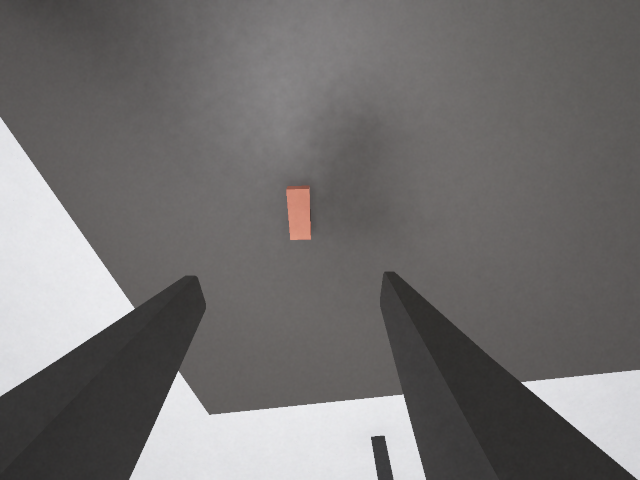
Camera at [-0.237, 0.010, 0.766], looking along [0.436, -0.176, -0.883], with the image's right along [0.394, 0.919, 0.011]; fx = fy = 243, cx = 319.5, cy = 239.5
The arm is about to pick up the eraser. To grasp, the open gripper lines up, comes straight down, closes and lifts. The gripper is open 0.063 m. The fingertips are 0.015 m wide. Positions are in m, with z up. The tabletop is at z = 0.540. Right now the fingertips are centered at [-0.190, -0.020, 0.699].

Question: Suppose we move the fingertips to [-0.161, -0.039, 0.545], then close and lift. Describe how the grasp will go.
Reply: It's held firmly, and lifts cleanly.

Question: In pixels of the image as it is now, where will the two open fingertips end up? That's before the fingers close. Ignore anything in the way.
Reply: [269, 215] and [334, 214]
